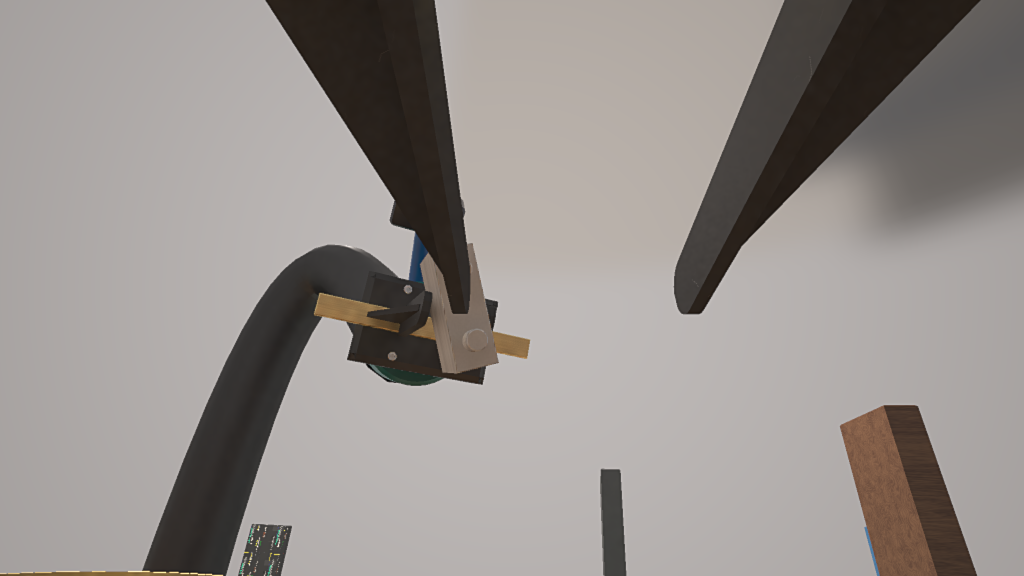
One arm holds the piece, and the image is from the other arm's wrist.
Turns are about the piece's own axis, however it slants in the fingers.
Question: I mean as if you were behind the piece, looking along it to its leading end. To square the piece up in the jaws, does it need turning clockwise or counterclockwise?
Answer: counterclockwise

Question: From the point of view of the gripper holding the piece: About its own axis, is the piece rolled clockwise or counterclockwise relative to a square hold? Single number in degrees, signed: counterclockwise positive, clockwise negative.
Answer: -24

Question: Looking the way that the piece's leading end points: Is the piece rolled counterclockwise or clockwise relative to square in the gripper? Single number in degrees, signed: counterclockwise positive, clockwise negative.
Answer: -24

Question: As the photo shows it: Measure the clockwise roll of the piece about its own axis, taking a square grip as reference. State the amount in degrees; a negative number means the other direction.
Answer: -24

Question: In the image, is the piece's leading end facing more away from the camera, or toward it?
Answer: toward
